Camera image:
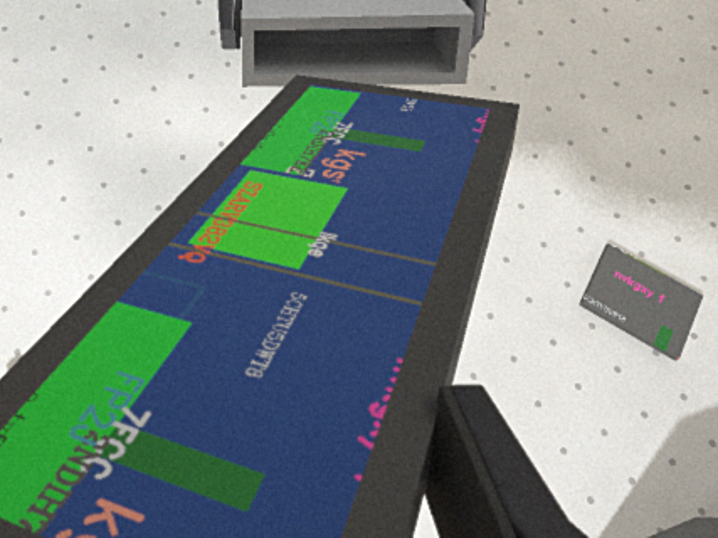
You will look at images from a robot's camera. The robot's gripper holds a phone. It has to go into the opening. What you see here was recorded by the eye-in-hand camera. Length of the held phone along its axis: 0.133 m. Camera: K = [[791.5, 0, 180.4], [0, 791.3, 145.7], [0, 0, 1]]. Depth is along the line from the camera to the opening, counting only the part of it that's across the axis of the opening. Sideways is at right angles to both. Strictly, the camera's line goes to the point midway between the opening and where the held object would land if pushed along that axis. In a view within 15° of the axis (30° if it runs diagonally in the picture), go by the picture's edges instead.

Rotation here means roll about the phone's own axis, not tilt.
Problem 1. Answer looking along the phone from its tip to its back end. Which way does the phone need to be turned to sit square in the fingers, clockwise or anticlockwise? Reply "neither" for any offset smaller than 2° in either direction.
Anticlockwise
